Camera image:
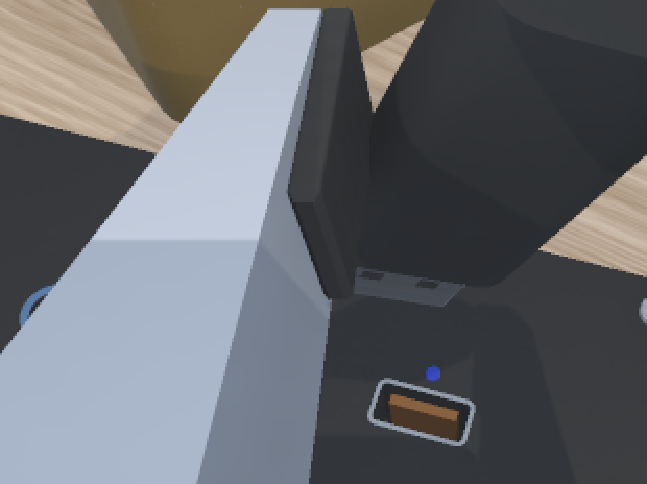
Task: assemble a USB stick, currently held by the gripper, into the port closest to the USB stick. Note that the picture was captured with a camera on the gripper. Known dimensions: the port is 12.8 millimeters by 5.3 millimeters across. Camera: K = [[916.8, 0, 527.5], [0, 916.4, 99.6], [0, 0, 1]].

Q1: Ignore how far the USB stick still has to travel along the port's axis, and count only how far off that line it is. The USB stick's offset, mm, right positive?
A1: -2.5 mm
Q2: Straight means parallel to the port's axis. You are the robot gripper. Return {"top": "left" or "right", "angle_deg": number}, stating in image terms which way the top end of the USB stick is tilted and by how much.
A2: {"top": "right", "angle_deg": 17}
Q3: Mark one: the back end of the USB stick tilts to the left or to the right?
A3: right
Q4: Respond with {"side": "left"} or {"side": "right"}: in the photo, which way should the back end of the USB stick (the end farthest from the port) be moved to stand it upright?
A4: {"side": "left"}
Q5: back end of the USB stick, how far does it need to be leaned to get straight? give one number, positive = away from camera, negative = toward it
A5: +8°
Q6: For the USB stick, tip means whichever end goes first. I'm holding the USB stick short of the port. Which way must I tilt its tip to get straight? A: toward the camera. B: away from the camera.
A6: A
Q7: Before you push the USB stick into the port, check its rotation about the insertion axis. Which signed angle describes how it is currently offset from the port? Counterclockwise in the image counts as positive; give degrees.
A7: +14°
